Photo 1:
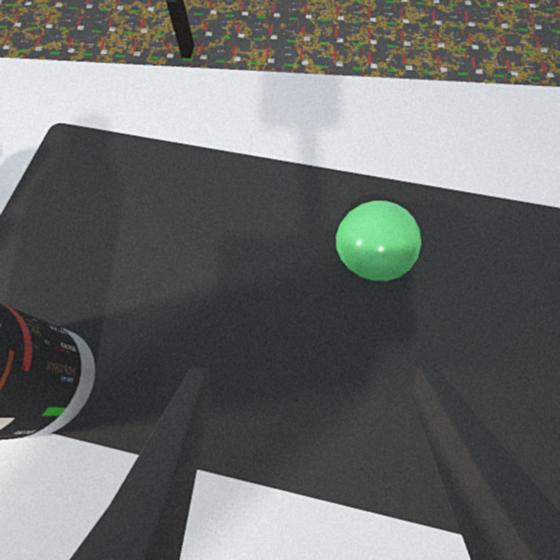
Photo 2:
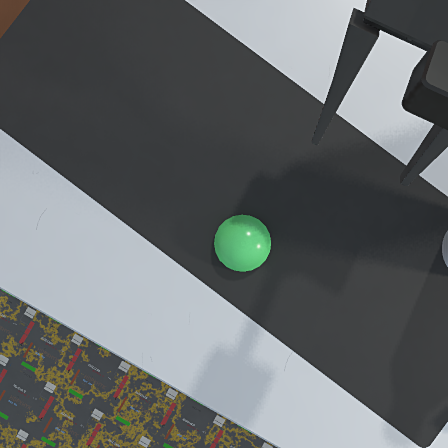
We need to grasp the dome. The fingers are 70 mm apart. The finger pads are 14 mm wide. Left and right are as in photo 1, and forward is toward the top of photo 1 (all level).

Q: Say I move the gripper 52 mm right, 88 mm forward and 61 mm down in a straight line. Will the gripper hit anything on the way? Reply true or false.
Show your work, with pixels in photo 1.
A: Path of the gripper's tip: (311, 380) to (388, 235)
Height above the table: 86 mm to 25 mm
Nothing is in the way.
Answer: false
